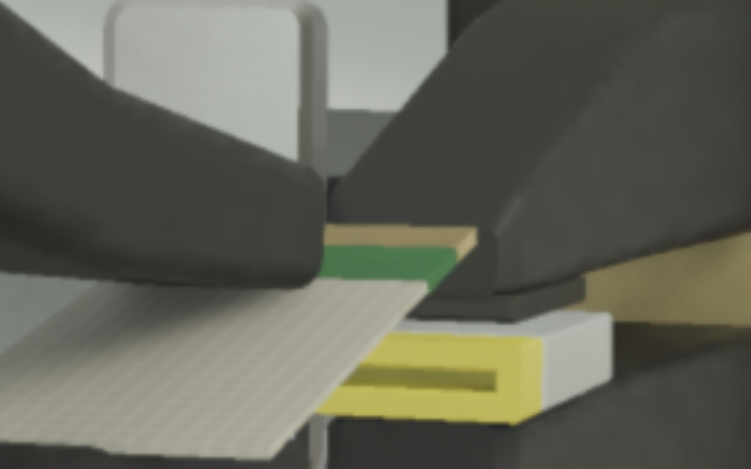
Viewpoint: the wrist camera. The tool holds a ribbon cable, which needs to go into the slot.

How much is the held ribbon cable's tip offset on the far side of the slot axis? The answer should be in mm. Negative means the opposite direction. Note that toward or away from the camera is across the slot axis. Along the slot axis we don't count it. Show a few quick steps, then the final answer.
Tip at [324, 232], slot at [357, 377]
Gap along the axis ≈ 17.6 mm
Pushed straight in, it lands at [421, 215]
Its miss has a component of 101.3 px towards the camera
Scale that way ≈ 13.7 px/mm
Offset = 101.3 / 13.7 = 7.4 mm
So: -7.4
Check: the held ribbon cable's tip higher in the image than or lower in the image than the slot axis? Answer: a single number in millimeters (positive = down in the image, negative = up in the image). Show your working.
Tip at [324, 232], slot at [357, 377]
Gap along the axis ≈ 17.6 mm
Pushed straight in, it lands at [421, 215]
Its miss has a component of 140.5 px up in the image
Scale that way ≈ 14.62 px/mm
Offset = 140.5 / 14.62 = 9.6 mm
So: -9.6
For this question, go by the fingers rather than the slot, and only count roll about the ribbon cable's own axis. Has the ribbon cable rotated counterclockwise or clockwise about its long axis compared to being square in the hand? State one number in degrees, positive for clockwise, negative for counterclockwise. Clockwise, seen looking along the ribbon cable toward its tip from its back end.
-1
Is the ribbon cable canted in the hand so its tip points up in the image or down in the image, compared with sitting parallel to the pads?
up
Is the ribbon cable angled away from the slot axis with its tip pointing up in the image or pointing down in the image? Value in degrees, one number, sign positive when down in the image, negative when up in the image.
-13
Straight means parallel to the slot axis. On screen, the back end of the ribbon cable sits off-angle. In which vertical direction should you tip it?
Up
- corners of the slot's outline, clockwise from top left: [224, 361], [493, 373], [493, 393], [224, 381]
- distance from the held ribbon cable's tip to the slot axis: 12.1 mm
